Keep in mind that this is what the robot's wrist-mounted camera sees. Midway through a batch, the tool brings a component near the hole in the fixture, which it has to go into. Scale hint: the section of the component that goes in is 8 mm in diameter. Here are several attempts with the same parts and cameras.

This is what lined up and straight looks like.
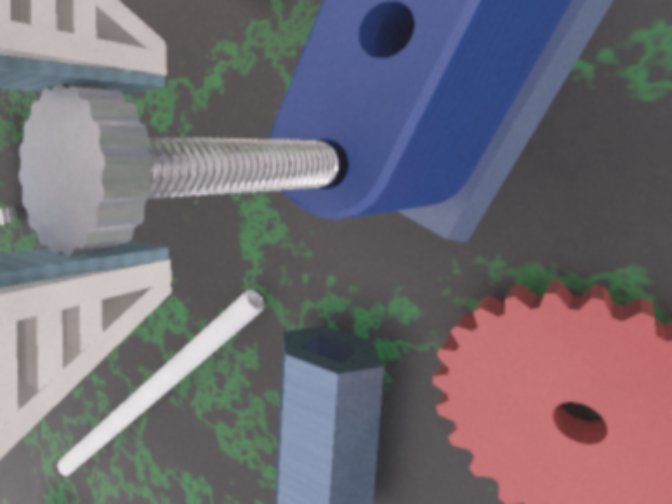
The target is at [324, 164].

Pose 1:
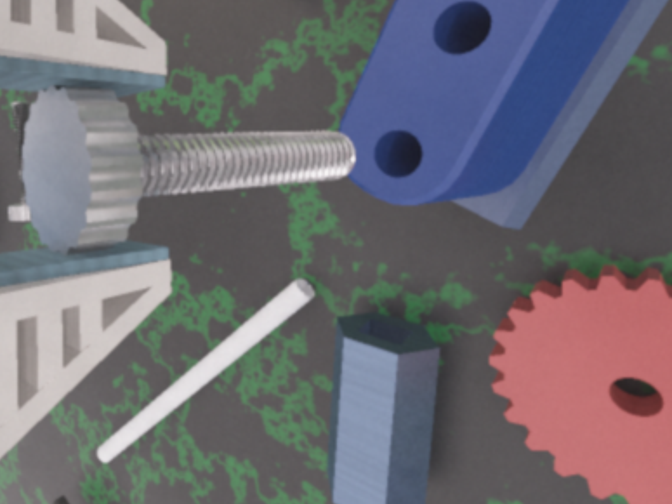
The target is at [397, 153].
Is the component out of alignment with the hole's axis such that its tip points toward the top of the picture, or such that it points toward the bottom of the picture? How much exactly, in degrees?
2° up

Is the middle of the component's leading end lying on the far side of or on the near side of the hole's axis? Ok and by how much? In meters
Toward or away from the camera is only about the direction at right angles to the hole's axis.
0.001 m to the far side

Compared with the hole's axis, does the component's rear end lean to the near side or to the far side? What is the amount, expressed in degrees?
5° to the far side
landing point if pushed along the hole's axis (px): [389, 155]

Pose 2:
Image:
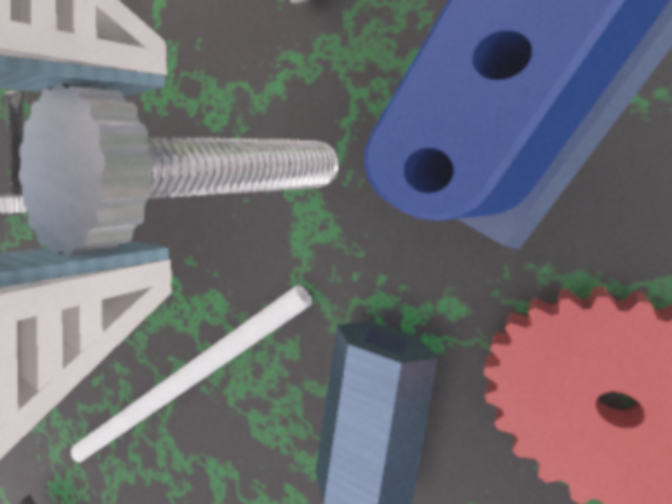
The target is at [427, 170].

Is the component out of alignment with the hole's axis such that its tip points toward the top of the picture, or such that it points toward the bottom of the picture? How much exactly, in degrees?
4° up

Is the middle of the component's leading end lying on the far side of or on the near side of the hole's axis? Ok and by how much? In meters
0.009 m to the far side

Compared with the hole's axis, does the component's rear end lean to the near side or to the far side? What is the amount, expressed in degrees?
5° to the far side
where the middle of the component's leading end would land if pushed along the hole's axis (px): [380, 169]

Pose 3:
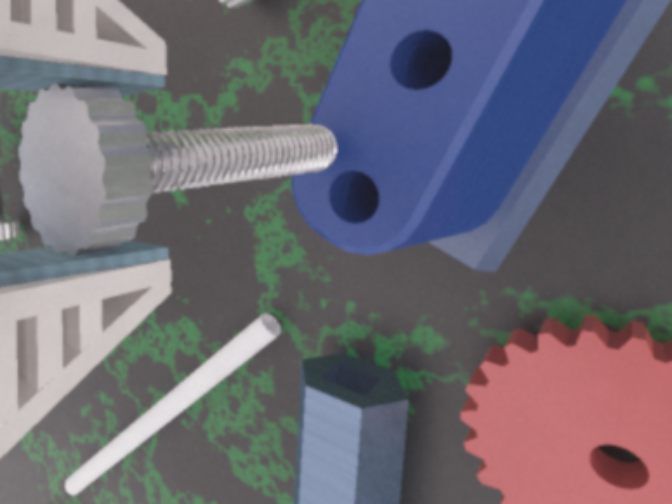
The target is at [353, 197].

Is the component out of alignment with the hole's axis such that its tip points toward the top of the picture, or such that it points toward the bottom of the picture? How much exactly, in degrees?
3° up

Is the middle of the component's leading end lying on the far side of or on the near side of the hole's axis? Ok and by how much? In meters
0.005 m to the far side

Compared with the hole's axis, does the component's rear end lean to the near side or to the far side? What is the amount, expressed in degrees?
0°
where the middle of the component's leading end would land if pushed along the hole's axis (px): [325, 147]

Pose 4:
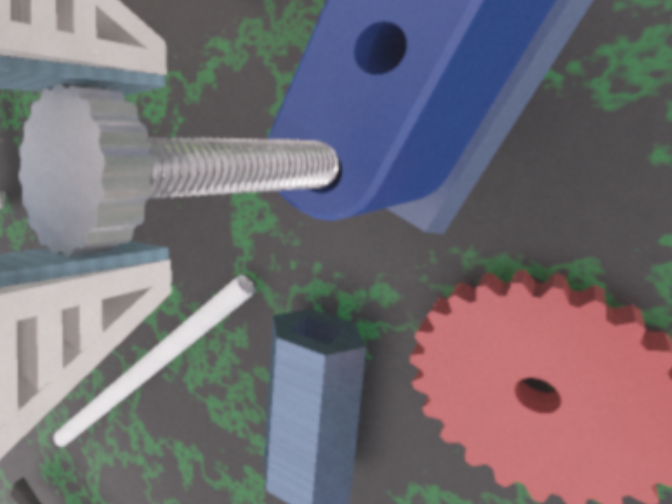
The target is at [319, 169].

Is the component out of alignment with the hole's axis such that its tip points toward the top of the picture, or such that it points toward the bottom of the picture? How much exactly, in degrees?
3° down

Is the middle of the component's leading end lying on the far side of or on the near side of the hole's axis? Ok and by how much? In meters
0.004 m to the near side

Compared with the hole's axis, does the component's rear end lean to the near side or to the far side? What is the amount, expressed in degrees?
2° to the far side
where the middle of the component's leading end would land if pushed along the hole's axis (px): [340, 161]

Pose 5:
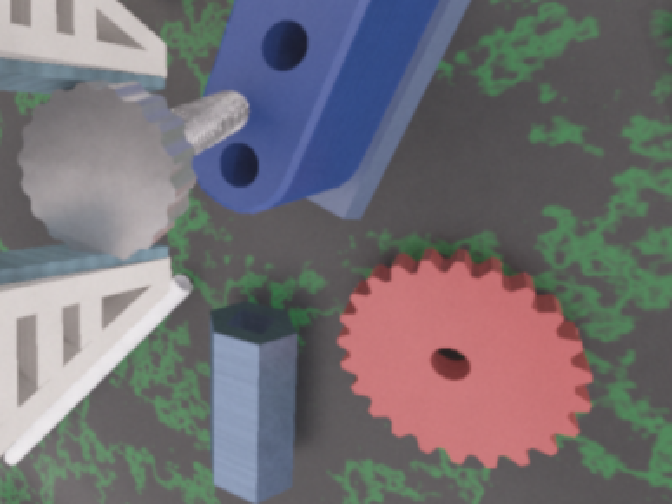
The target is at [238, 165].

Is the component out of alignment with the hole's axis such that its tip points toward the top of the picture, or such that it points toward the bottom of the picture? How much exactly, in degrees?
9° up

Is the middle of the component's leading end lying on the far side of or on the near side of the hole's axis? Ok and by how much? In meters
0.000 m

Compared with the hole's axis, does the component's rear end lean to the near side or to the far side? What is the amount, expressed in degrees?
16° to the near side
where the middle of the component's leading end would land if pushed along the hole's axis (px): [233, 110]

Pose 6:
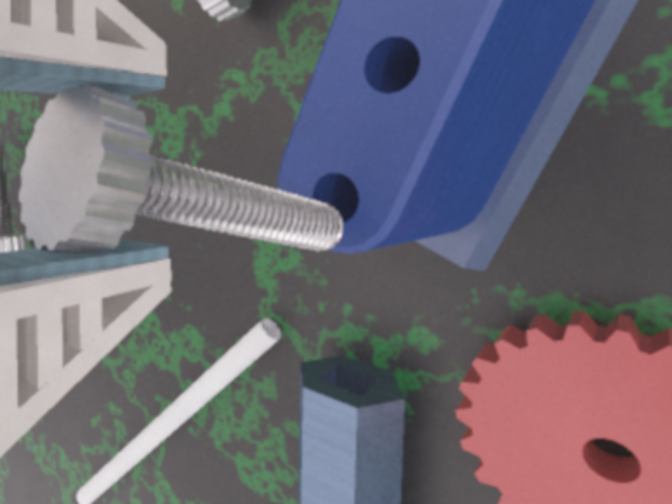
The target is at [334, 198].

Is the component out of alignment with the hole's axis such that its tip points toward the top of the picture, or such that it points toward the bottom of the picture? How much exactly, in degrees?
13° down
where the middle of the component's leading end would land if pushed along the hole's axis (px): [336, 225]

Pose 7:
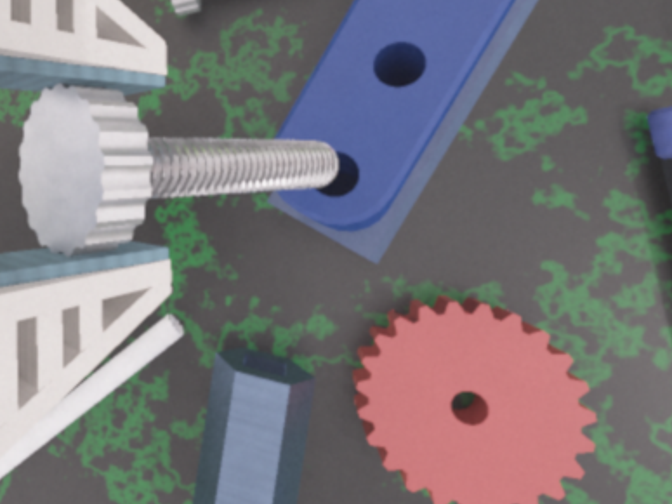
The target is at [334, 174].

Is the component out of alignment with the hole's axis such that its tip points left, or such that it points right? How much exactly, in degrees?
28° right

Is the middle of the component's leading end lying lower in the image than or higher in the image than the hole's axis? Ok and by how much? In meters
0.000 m

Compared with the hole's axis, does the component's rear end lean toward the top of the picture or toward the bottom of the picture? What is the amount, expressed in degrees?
7° down
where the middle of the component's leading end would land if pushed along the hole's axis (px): [324, 173]
